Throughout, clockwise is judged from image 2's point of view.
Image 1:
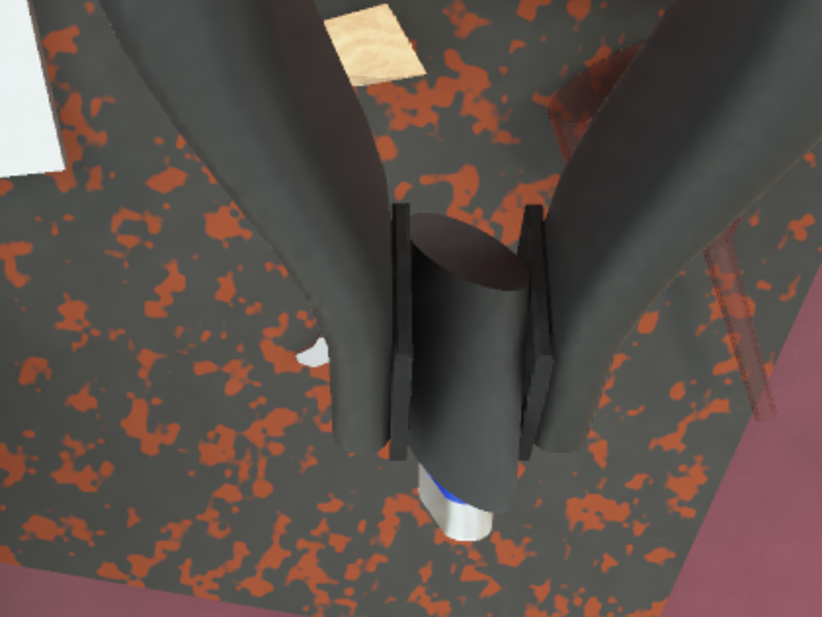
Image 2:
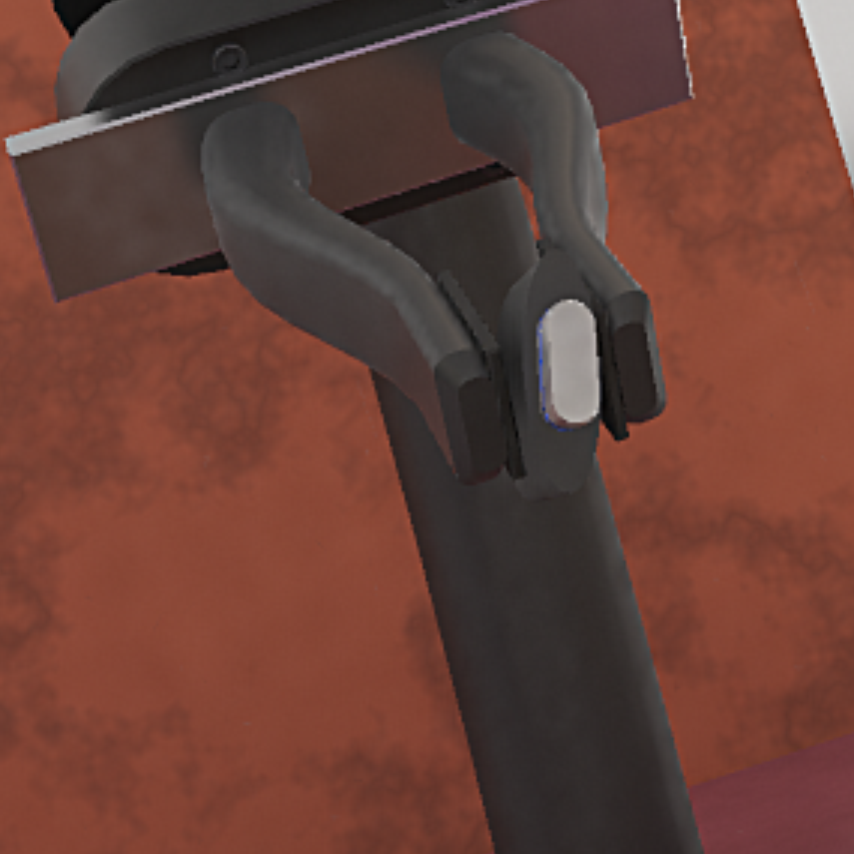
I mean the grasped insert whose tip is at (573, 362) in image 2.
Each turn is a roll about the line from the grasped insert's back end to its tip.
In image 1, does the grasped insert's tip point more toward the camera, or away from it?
away
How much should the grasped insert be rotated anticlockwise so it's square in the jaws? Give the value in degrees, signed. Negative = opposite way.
16
